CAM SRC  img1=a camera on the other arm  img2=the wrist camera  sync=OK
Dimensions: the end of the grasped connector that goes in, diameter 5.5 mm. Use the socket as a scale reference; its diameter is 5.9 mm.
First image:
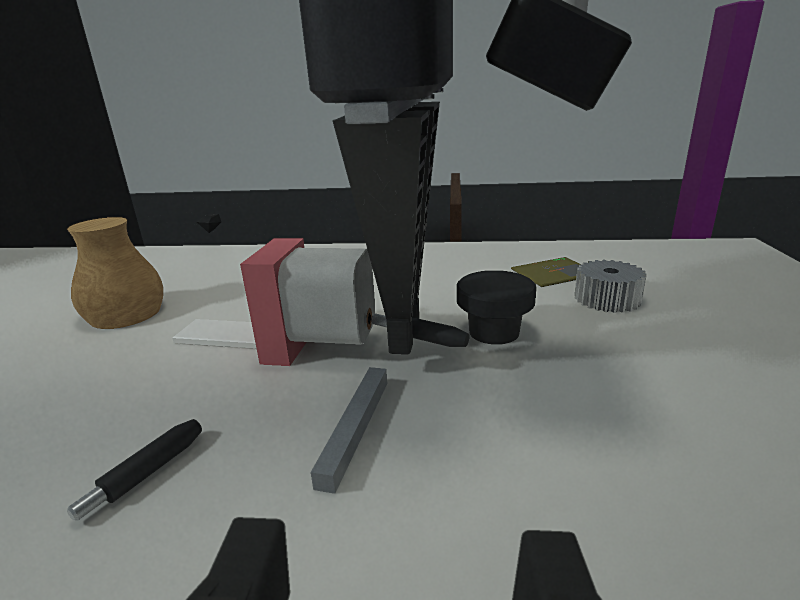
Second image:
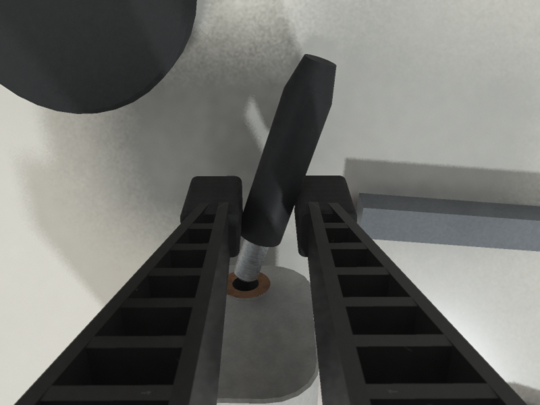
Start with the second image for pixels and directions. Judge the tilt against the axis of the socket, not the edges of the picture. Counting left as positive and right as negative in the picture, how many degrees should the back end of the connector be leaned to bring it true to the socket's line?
17.8°
